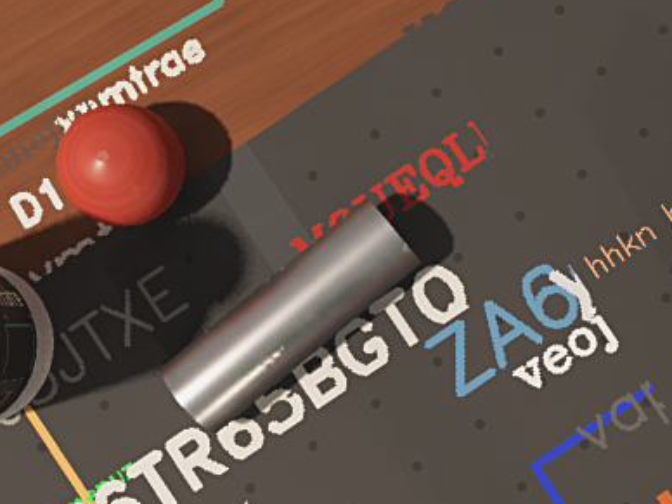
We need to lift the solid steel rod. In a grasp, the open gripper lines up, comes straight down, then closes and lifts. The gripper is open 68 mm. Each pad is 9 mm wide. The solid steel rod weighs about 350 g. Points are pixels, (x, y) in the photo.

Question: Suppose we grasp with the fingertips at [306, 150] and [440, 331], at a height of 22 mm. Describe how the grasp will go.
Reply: It slips out of the fingers as they lift.
